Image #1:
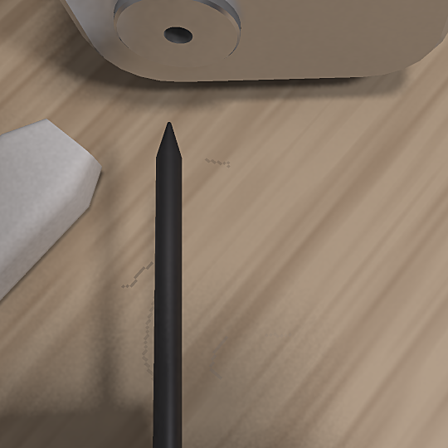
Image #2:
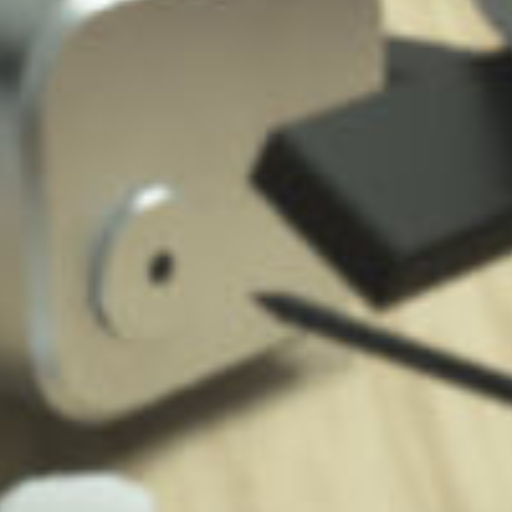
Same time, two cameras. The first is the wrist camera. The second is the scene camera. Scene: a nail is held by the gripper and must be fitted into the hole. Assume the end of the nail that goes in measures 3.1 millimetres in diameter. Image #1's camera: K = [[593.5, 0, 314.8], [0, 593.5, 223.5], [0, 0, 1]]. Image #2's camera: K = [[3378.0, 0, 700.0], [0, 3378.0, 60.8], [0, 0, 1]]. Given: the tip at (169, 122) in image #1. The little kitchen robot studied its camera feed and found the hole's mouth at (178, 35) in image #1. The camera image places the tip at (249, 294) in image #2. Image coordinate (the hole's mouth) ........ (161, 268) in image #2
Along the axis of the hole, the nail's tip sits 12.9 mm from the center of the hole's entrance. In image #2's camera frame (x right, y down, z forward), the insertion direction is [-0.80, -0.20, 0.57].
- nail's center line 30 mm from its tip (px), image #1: (167, 372)
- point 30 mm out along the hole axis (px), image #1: (168, 258)
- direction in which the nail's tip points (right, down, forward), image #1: [-0.06, -0.97, 0.25]
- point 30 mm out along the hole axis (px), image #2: (382, 340)
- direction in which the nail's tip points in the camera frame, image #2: [-0.81, -0.23, 0.54]
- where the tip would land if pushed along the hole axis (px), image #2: (157, 264)
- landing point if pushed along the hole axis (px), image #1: (173, 33)
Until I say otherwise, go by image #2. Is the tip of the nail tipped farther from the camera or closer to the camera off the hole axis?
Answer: closer
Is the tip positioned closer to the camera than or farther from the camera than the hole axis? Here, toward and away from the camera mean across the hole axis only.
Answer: closer
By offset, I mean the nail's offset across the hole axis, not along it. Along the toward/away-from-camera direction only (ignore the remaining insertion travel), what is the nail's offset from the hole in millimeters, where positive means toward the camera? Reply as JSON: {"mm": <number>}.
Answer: {"mm": 0.7}
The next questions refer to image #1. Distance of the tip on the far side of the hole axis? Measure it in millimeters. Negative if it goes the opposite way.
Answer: -0.4
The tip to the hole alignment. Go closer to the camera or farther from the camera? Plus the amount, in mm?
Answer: farther, 0.4 mm
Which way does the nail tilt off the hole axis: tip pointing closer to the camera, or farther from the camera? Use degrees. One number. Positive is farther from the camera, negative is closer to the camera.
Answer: -2
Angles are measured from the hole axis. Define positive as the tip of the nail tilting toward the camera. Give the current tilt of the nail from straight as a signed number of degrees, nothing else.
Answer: 2
